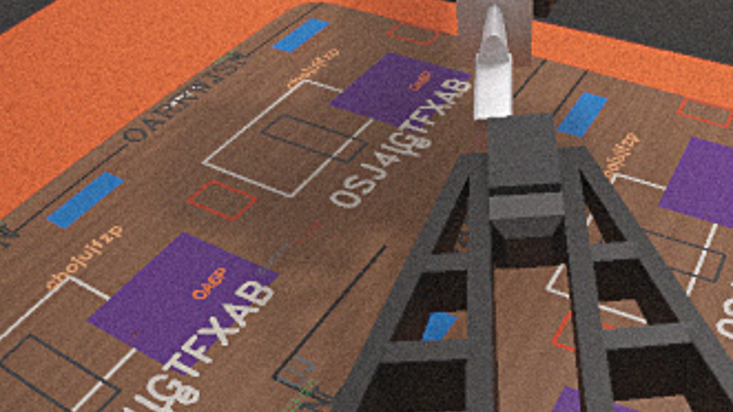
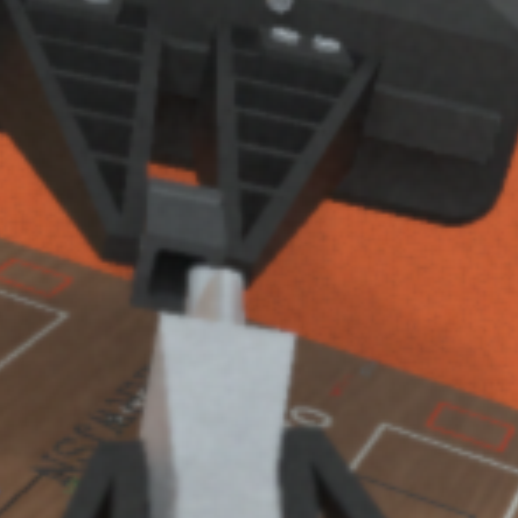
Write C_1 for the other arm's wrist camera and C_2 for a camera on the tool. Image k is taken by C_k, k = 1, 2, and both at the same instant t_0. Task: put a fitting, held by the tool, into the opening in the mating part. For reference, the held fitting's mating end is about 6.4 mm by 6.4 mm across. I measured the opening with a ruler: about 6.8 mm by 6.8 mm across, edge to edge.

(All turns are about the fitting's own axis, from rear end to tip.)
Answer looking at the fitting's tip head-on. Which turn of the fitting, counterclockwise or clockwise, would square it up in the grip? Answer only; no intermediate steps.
Clockwise
